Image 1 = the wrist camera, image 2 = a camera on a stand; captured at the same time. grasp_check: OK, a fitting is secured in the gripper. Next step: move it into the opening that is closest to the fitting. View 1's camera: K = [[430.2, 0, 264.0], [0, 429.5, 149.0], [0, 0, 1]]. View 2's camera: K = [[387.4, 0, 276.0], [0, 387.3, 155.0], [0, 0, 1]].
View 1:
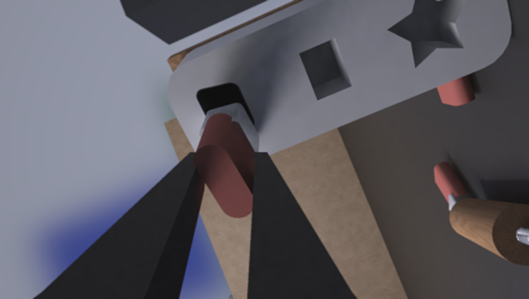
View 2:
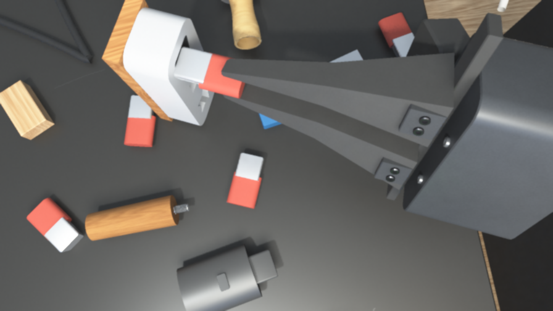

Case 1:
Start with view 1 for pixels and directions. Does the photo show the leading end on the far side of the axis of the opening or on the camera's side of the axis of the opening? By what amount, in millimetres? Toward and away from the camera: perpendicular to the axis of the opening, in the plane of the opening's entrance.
5 mm to the far side
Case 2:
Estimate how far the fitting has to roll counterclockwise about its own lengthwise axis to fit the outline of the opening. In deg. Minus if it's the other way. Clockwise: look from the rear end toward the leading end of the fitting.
-4
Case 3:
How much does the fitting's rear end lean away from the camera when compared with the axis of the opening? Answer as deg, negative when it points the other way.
1
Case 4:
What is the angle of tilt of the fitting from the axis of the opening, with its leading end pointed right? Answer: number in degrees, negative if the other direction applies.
2
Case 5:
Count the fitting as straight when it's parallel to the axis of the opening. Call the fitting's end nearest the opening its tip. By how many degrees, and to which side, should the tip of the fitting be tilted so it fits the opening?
2° to the left
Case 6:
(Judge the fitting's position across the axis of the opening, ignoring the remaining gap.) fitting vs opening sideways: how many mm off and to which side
3 mm, right
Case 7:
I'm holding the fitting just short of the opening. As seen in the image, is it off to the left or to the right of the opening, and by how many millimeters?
To the right, 3 mm
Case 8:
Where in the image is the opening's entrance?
[227, 112]
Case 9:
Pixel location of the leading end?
[234, 127]
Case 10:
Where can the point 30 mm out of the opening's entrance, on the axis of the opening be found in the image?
[222, 146]
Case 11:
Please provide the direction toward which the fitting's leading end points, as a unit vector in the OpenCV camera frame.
[0.00, -0.40, 0.92]
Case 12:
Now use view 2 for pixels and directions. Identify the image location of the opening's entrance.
[182, 55]
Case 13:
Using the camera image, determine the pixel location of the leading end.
[180, 64]
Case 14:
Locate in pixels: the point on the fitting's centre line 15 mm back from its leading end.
[204, 70]
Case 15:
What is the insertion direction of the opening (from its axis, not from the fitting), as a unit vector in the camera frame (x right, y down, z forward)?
[-0.96, -0.27, 0.06]
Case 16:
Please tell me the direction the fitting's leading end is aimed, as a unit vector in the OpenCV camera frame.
[-0.96, -0.26, 0.10]
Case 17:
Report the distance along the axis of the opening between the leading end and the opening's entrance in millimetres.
0 mm
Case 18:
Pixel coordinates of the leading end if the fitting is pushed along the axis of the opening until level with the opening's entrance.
[179, 64]
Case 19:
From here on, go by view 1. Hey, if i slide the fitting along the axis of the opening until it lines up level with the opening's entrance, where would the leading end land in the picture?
[235, 127]
